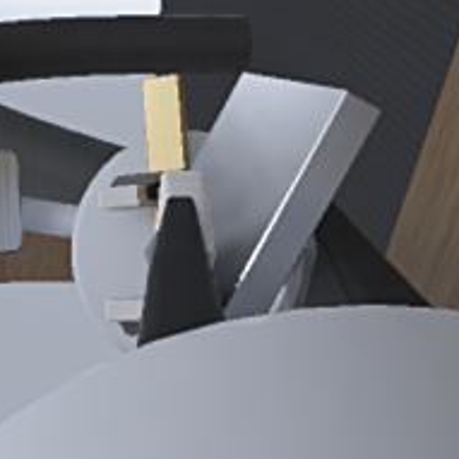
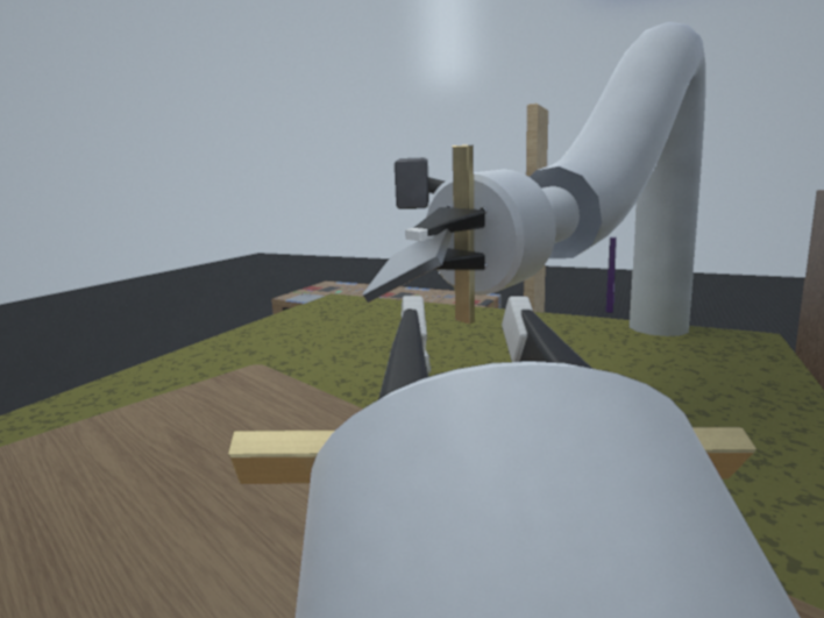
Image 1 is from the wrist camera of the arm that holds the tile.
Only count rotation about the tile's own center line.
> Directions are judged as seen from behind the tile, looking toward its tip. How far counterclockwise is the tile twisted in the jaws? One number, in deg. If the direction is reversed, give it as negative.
-28

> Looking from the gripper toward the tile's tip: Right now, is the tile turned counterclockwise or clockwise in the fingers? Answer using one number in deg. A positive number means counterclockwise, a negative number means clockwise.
-28

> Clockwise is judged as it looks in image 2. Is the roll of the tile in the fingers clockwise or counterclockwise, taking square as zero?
Counterclockwise

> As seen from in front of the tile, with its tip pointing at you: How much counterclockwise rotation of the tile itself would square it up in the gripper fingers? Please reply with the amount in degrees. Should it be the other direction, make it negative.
-28
